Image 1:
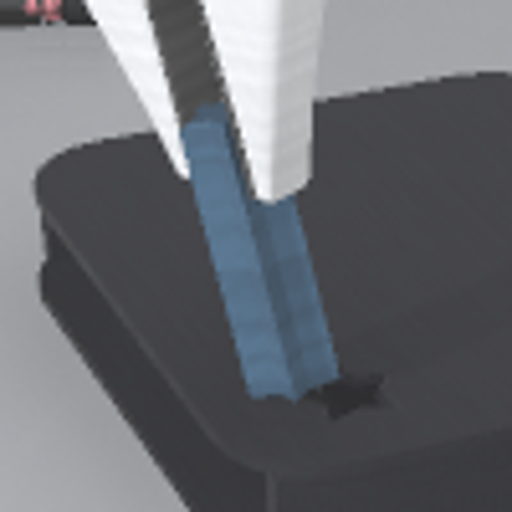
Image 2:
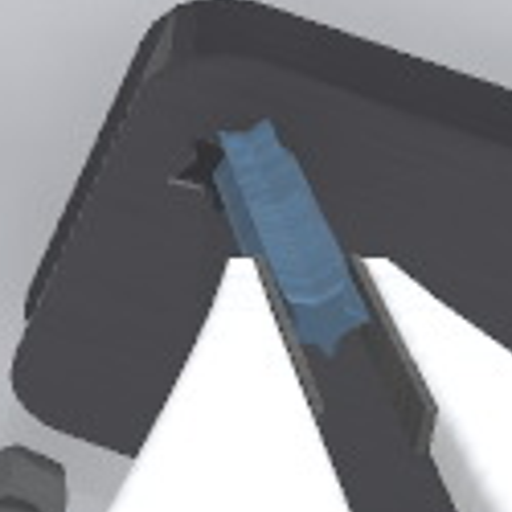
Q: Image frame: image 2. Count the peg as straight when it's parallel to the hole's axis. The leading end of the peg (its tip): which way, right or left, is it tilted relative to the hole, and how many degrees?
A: Left, 12.9°

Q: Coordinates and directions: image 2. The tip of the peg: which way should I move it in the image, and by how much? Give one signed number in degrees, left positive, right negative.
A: -12.9°

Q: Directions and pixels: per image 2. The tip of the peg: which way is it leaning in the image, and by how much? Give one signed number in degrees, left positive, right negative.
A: 12.9°

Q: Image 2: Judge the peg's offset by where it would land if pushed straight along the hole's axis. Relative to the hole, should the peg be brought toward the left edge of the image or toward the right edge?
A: It should be brought toward the left edge.

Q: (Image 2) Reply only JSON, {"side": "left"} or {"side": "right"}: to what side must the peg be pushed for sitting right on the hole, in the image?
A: {"side": "left"}

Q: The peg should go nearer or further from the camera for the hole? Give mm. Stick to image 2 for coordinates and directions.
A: Further, 5 mm.

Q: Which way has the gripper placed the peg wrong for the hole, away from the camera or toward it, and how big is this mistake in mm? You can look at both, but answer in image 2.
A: Toward the camera, 5 mm.

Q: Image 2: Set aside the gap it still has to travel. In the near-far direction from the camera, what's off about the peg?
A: It's too near the camera.

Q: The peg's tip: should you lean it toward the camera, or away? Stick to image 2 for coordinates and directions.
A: toward

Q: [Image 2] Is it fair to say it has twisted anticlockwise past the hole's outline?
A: Yes

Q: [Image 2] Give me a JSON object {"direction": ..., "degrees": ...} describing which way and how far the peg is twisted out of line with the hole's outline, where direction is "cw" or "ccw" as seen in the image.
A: {"direction": "ccw", "degrees": 15.9}

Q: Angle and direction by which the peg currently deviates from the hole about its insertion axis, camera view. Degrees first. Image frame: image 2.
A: 15.9° counterclockwise
